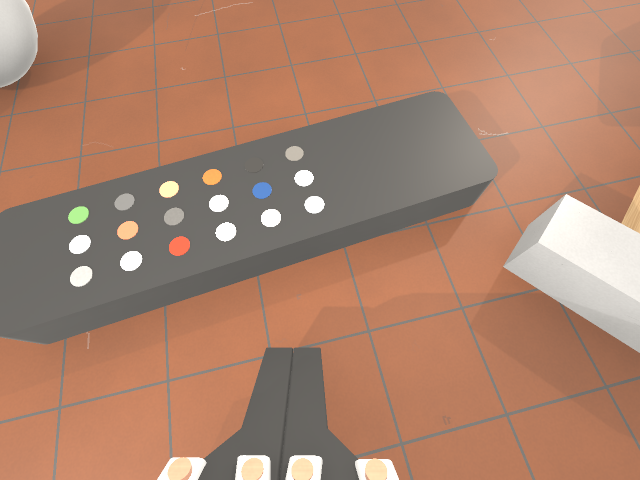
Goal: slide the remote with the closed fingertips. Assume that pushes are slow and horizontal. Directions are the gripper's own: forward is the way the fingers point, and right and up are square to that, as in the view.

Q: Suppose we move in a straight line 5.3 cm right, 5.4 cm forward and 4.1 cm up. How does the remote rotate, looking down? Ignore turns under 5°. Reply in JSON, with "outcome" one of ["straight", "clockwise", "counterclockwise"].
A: {"outcome": "counterclockwise"}

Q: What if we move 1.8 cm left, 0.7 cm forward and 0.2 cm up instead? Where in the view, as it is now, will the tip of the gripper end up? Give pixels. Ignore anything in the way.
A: [239, 336]
